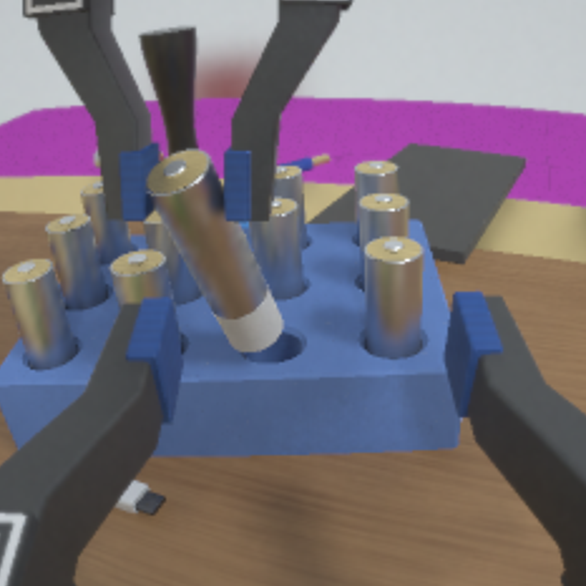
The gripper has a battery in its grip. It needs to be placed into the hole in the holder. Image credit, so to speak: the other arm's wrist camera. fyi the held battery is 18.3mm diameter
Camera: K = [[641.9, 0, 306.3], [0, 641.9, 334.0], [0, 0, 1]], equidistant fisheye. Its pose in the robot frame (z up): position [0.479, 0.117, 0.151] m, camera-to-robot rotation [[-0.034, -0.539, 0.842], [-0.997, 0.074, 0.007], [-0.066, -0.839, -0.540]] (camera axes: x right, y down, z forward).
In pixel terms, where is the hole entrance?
x=272, y=343

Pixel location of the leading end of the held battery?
x=255, y=330

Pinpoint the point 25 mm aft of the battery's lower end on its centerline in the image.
x=229, y=277

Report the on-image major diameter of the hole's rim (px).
59 px

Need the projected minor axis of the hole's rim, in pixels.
32 px

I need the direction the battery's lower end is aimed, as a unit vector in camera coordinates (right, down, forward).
[0.25, 0.61, 0.75]

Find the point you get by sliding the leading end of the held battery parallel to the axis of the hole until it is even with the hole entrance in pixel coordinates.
x=258, y=353

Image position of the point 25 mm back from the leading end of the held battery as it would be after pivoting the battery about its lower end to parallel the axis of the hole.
x=247, y=259

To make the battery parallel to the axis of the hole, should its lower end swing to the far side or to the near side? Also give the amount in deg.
Near side, 16.6 deg

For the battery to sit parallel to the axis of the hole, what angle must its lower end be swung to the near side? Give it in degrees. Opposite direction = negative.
+16.6

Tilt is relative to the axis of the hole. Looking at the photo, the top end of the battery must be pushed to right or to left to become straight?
right

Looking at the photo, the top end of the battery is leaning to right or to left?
left

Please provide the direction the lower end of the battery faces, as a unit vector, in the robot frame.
[0.30, -0.20, -0.93]

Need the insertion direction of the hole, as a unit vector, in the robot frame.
[0.00, 0.00, -1.00]

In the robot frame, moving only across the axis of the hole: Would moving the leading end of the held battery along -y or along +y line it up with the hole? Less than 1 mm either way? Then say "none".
-y

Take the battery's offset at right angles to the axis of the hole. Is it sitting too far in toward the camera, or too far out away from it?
Too far in toward the camera

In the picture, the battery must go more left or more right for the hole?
More right

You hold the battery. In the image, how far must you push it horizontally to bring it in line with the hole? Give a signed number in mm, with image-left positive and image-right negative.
-5 mm
